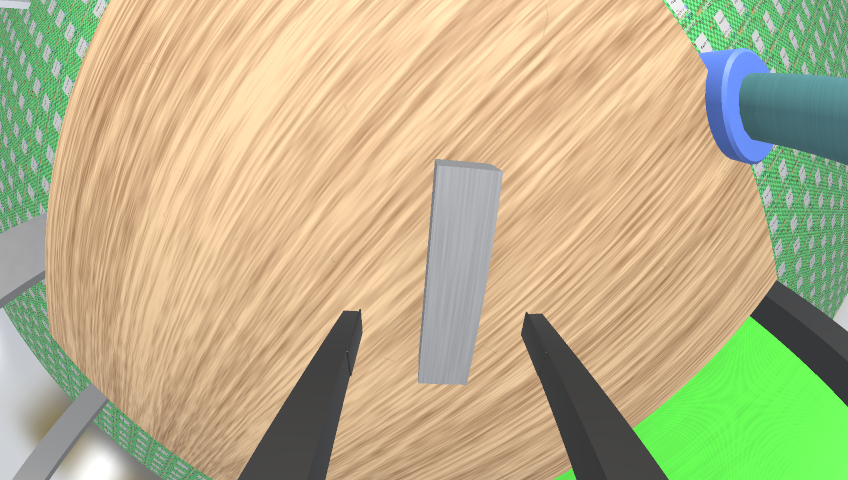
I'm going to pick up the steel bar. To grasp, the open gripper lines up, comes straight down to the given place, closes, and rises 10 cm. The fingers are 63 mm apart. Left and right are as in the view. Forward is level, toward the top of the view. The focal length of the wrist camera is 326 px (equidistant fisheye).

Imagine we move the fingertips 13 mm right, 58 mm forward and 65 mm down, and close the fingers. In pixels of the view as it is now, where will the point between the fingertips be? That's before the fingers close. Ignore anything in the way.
[464, 152]

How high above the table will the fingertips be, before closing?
14 mm

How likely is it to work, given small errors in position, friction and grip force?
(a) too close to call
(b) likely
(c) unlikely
c

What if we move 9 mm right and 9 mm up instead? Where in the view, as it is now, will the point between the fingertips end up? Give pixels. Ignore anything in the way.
[471, 338]

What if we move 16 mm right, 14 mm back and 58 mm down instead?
[466, 284]

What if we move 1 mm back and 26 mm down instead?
[440, 293]
